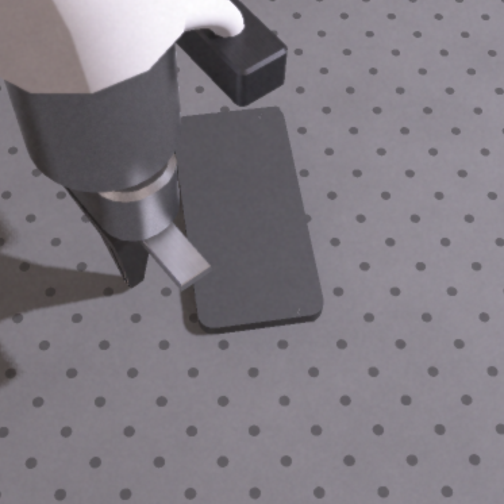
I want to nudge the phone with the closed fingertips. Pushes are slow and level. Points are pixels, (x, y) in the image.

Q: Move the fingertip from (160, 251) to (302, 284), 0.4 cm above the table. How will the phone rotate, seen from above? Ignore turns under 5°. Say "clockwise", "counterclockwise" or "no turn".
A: counterclockwise
